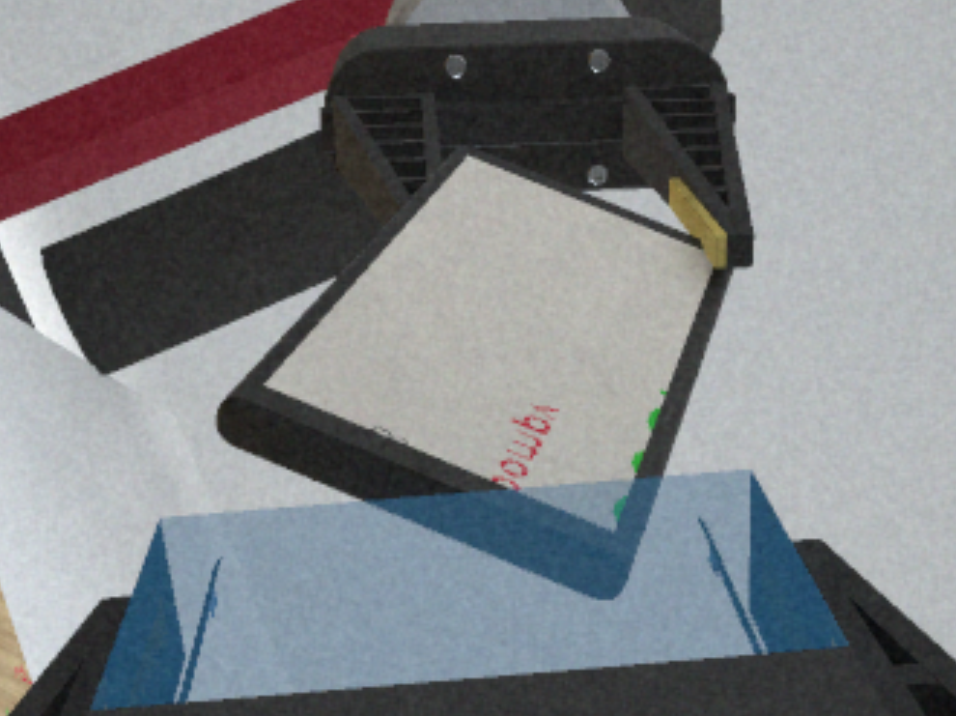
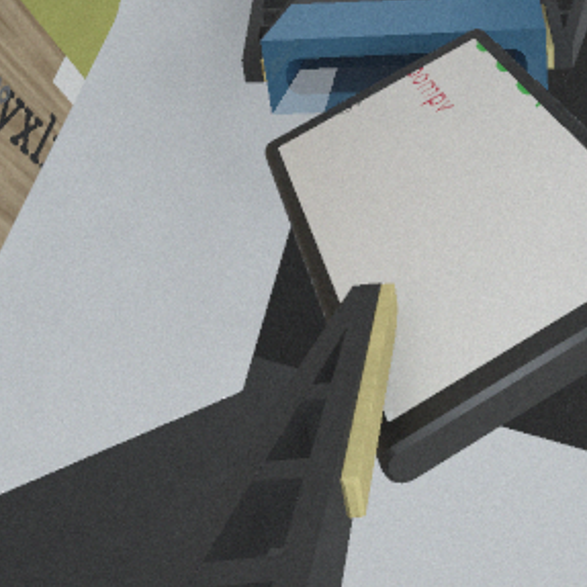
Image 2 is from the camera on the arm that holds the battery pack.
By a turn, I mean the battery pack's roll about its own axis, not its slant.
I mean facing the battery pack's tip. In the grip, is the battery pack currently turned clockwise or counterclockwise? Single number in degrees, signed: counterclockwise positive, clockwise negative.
-18
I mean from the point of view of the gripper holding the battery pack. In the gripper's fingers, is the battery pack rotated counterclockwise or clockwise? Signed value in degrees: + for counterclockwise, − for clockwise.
+18
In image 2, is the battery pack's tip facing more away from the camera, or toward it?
Away
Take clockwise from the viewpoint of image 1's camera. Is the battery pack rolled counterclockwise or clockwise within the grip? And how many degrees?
18° clockwise
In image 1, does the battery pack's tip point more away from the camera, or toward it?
Toward
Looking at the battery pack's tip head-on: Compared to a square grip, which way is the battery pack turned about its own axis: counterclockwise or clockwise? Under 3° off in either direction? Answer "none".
Clockwise
